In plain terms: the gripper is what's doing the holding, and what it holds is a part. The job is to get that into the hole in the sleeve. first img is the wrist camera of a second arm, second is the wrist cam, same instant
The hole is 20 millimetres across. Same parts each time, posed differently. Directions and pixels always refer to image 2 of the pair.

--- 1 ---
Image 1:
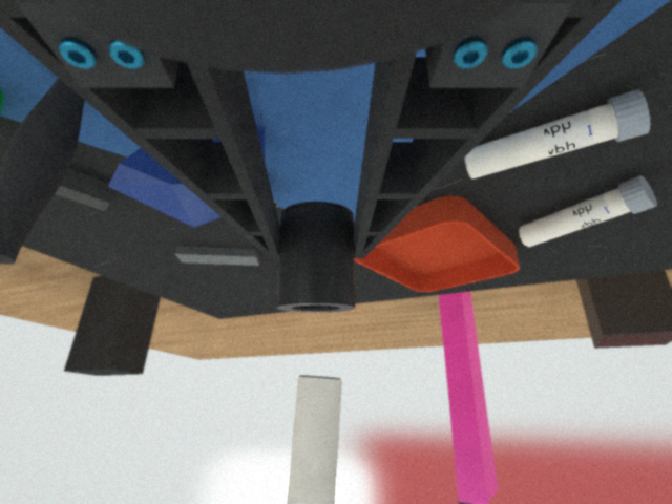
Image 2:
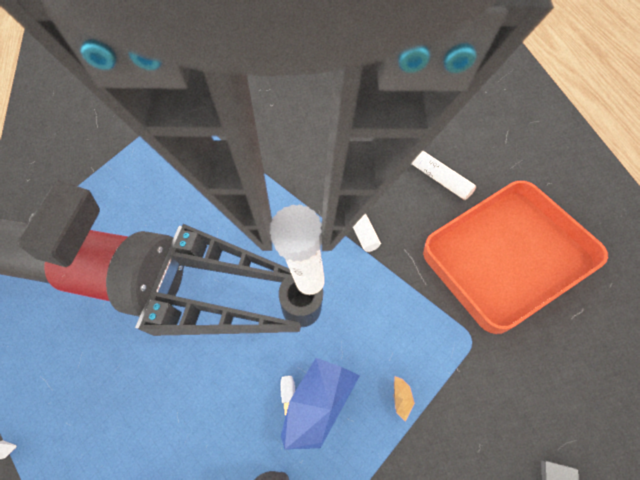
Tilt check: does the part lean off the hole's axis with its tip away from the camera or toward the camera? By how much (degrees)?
Away, 3°
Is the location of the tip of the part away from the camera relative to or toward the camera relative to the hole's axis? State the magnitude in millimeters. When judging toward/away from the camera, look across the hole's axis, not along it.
Away, 0.2 mm
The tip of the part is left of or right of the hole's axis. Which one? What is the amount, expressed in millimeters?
Right, 6.6 mm
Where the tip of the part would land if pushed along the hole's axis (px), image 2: x=309, y=292
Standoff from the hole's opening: 27.6 mm

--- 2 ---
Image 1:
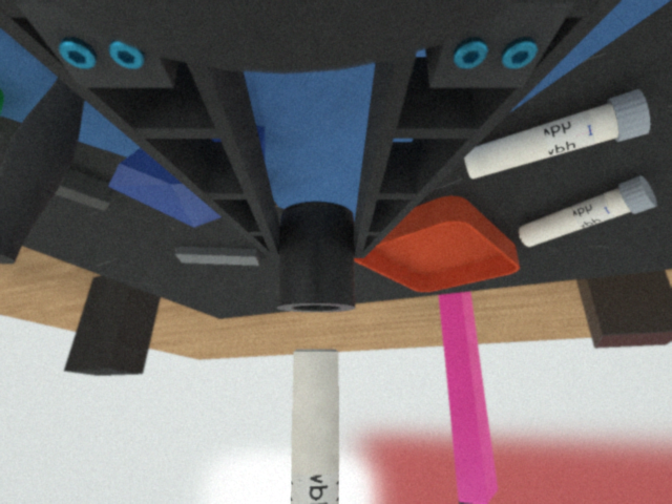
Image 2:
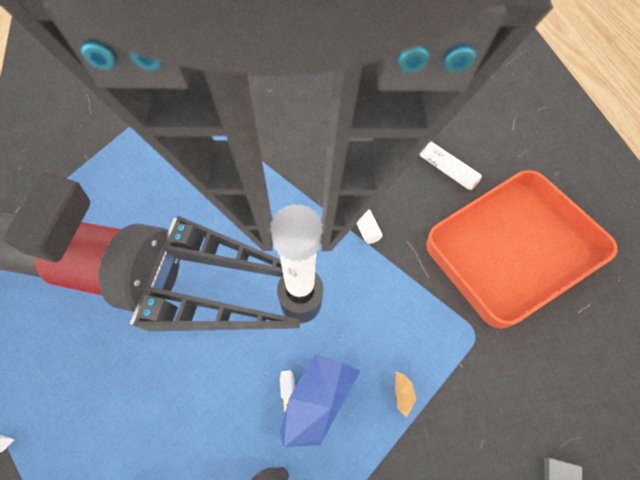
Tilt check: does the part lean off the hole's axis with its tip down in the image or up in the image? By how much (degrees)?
0°
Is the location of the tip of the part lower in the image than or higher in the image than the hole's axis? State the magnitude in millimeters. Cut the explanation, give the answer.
0.0 mm
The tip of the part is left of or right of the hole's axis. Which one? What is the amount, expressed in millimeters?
0.0 mm
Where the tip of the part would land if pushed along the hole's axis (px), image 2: x=300, y=289
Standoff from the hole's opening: 16.8 mm

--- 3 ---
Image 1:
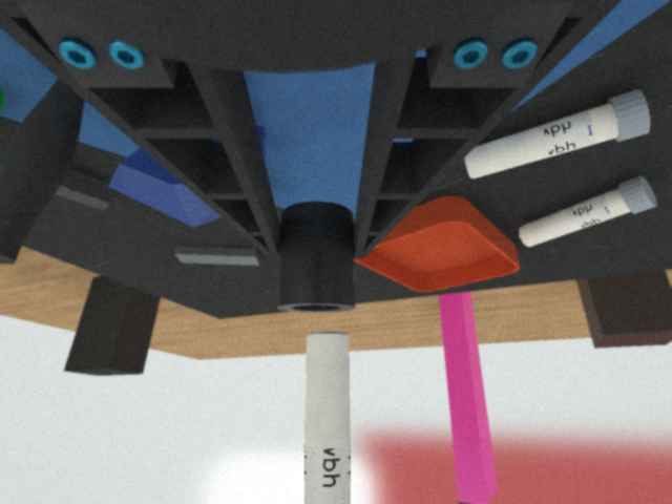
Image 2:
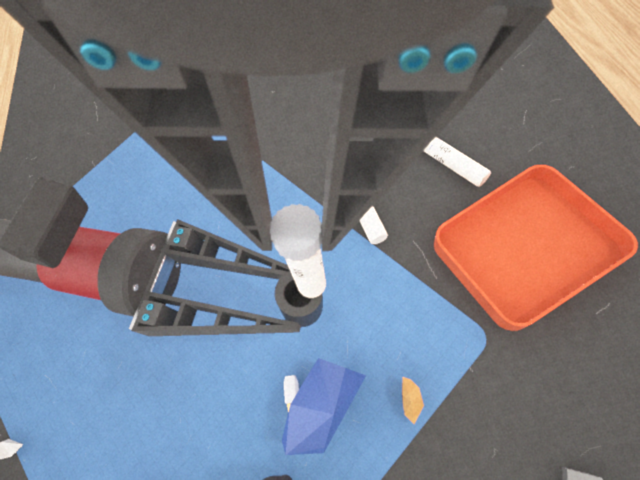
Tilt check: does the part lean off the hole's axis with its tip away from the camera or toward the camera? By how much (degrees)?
Toward, 1°
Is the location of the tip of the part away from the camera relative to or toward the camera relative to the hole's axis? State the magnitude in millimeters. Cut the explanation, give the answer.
Away, 1.2 mm
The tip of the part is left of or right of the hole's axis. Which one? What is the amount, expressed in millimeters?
Right, 9.8 mm
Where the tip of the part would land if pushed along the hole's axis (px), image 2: x=312, y=288
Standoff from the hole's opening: 10.0 mm

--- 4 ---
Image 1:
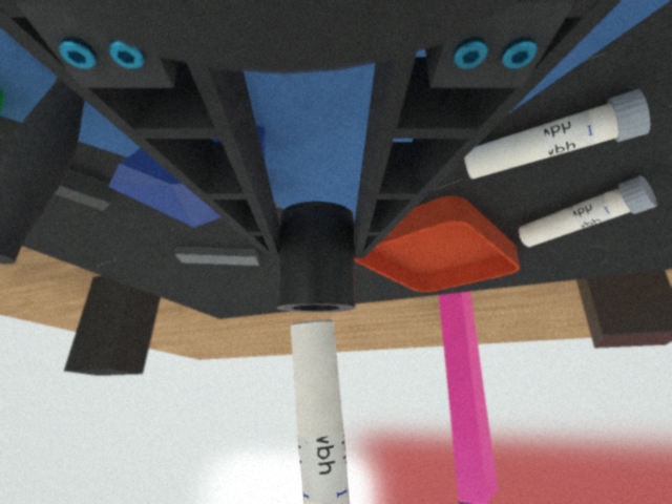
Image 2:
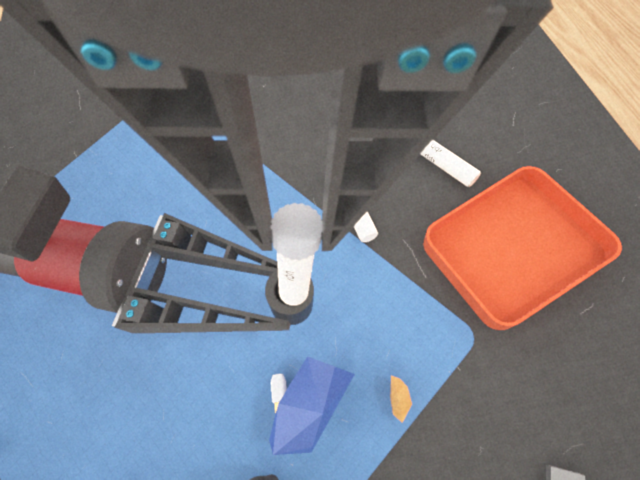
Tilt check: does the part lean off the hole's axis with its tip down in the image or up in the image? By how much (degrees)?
Down, 5°
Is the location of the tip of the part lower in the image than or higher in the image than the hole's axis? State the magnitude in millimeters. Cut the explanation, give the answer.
Lower, 2.7 mm
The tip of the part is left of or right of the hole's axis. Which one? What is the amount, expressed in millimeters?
Right, 3.1 mm
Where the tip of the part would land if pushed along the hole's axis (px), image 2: x=294, y=293
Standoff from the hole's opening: 5.2 mm

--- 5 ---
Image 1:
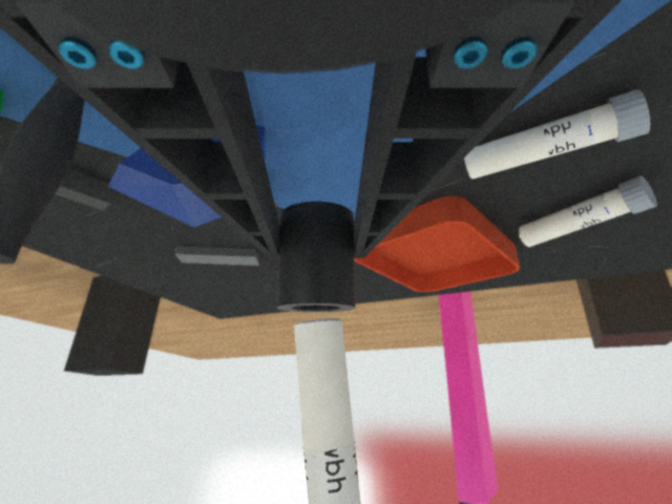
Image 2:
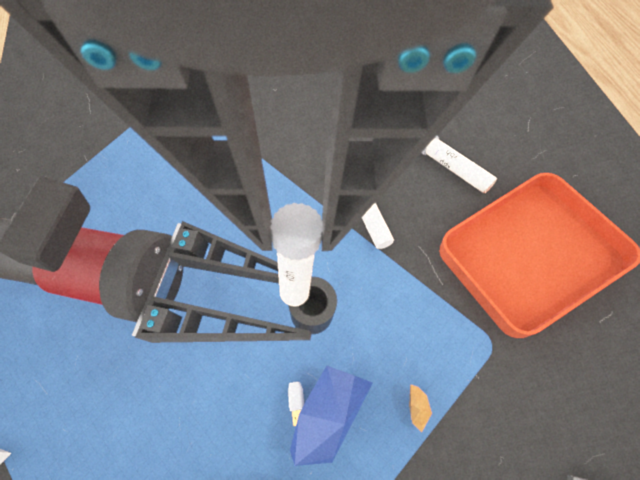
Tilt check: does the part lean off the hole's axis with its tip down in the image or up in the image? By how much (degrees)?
Down, 5°
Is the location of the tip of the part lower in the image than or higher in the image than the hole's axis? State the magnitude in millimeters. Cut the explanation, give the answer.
Higher, 3.6 mm
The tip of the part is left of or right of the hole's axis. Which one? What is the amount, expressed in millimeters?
Left, 11.9 mm
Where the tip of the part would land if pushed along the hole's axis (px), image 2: x=294, y=294
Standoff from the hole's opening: 6.2 mm

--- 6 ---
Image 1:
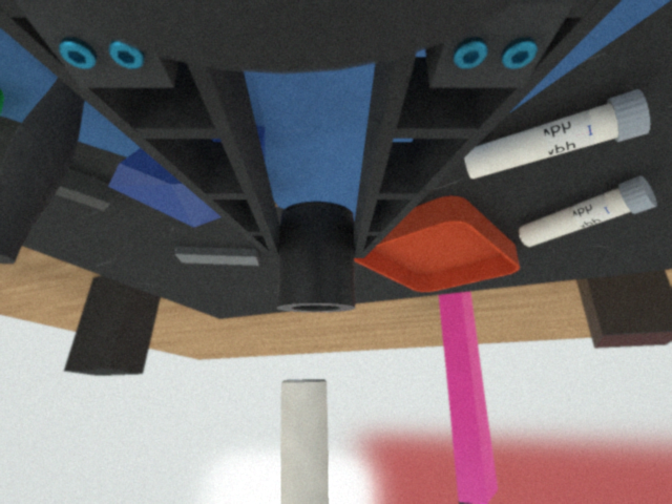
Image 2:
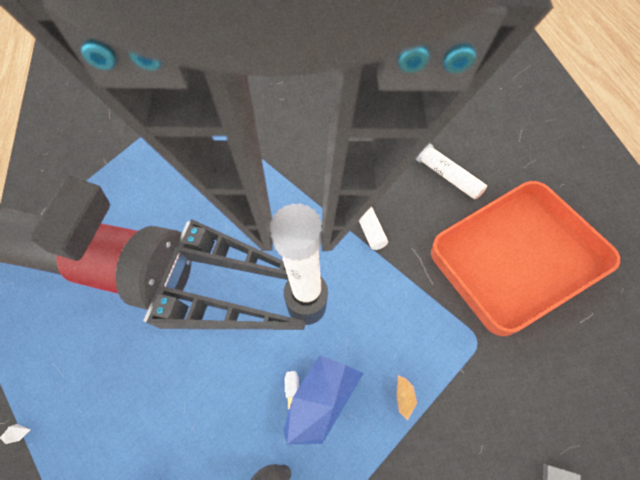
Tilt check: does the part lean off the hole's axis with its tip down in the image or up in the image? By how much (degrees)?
Down, 2°
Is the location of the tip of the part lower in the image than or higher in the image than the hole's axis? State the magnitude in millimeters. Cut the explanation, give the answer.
Lower, 5.3 mm
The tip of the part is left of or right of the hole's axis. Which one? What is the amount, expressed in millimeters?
Right, 1.1 mm
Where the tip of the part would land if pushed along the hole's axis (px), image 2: x=307, y=299
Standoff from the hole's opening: 28.7 mm
